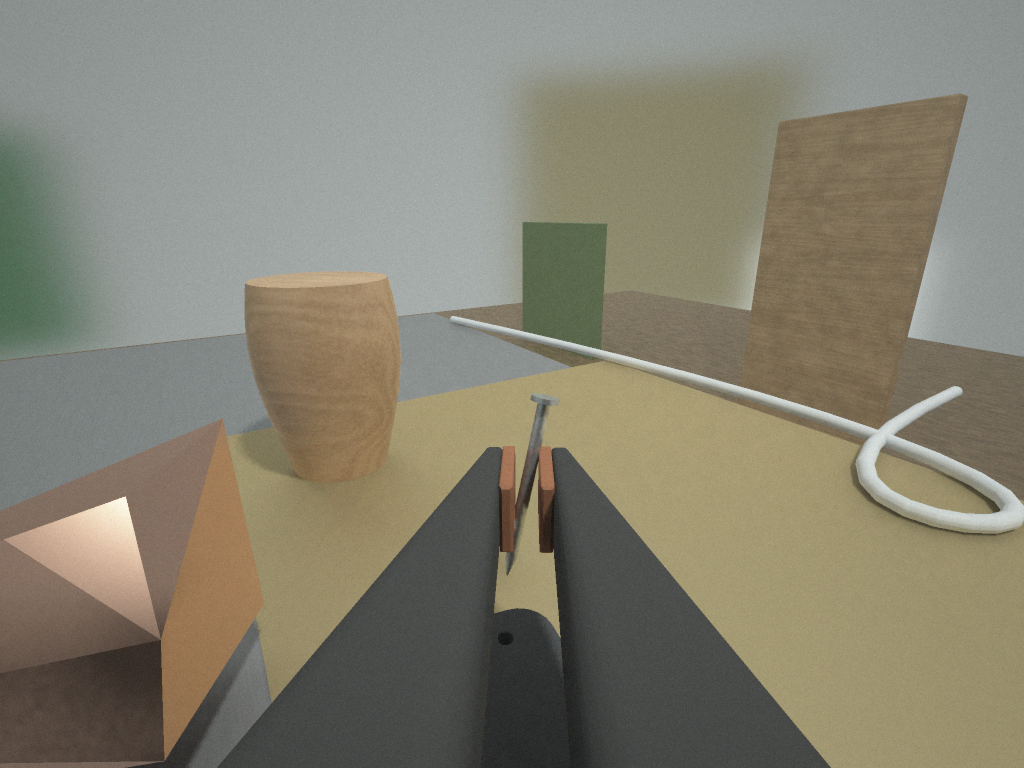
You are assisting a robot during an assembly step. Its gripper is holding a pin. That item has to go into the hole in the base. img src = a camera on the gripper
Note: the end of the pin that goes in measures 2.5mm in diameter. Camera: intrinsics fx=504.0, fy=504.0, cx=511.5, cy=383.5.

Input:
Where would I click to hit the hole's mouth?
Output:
(505, 638)
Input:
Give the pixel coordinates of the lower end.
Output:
(507, 574)
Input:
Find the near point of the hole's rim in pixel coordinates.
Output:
(505, 644)
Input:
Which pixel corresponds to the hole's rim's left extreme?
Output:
(497, 638)
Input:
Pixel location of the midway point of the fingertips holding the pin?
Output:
(526, 475)
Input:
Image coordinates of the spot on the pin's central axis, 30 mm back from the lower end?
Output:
(538, 427)
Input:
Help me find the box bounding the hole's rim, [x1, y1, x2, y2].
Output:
[497, 631, 513, 644]
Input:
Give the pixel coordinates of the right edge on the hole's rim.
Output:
(513, 637)
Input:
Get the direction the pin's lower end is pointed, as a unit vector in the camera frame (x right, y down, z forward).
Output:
[-0.20, 0.97, 0.14]
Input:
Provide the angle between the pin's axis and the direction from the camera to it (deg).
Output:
61 deg
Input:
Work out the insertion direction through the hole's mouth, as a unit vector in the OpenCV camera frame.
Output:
[0.01, 0.95, 0.32]
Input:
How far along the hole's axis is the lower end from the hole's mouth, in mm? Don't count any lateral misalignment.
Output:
12.0 mm
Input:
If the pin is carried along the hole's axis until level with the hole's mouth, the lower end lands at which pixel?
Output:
(507, 623)
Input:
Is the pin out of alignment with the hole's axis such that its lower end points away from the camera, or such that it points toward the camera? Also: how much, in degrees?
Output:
toward, 10 deg
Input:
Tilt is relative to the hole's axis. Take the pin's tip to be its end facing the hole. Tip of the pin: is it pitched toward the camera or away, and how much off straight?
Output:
Toward, 10°
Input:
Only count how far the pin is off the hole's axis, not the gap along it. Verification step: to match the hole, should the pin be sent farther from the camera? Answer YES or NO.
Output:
NO
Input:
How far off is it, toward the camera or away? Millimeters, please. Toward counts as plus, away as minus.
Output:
-3.7 mm
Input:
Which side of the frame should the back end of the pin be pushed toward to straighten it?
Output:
Left
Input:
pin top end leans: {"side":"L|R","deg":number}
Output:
{"side":"R","deg":12}
